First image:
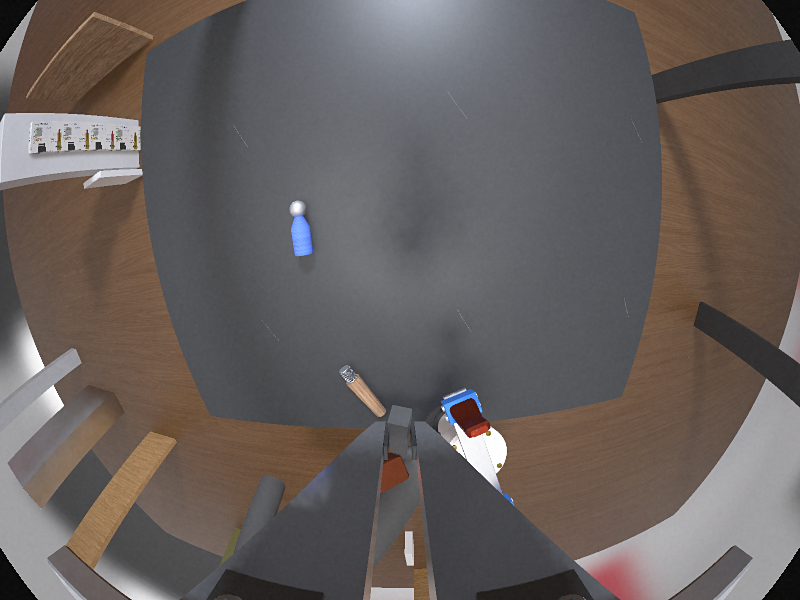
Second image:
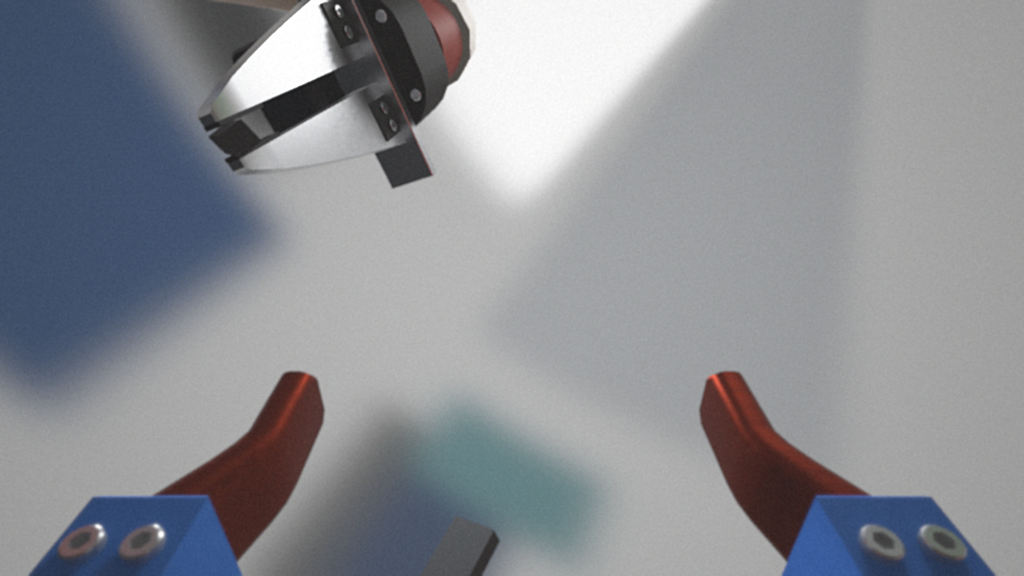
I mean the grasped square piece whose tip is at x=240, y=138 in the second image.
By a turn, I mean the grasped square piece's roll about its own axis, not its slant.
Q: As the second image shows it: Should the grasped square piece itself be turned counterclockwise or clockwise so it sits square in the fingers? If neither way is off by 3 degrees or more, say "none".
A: Clockwise

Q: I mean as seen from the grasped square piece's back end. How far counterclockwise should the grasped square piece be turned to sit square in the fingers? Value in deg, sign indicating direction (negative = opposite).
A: 14

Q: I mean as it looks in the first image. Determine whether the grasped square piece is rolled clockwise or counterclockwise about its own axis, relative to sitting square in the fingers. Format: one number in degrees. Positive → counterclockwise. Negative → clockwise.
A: -14

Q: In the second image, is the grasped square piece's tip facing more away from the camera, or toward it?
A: Toward
